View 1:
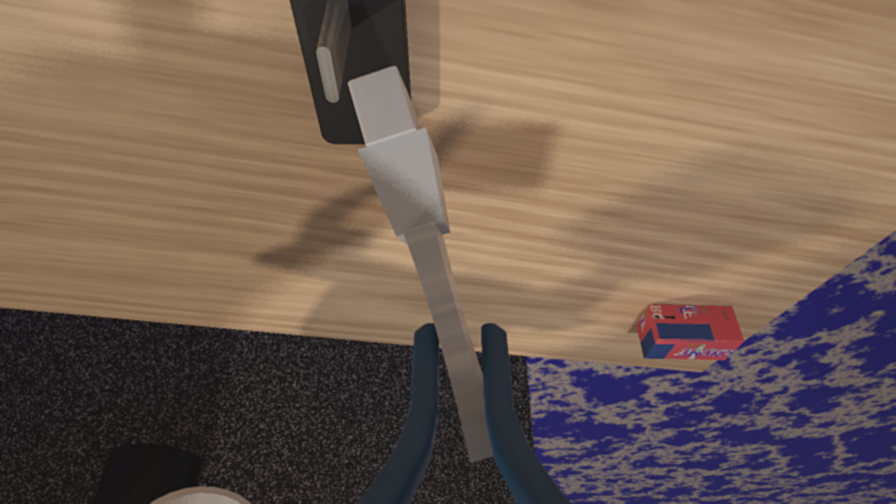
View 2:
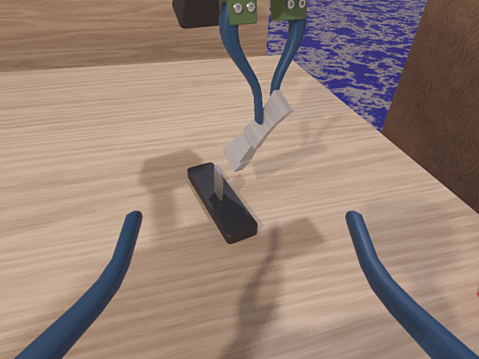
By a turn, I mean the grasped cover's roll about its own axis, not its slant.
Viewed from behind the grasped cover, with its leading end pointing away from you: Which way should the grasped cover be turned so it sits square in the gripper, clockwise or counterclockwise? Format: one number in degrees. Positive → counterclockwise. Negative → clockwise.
-6

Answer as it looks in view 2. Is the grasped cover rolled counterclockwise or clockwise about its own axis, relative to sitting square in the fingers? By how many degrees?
counterclockwise, 6°
